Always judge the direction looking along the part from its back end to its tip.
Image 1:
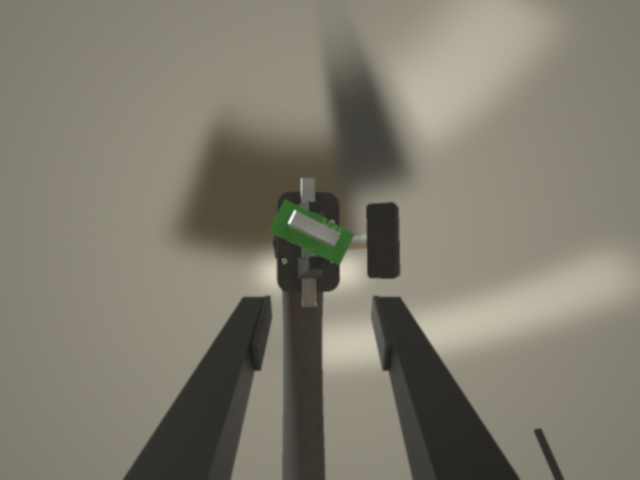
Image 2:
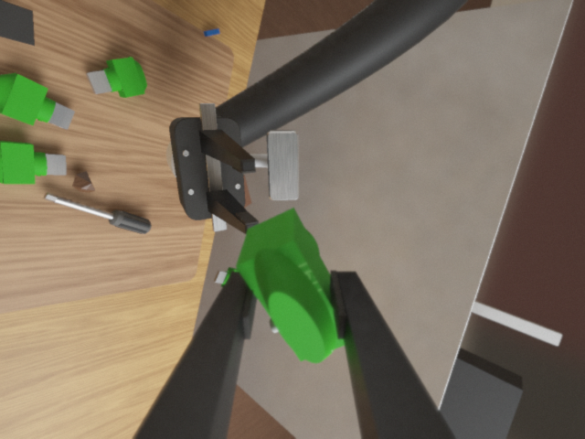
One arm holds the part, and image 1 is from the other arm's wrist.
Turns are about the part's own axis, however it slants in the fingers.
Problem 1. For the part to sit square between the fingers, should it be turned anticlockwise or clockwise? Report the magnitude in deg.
Clockwise, 27°
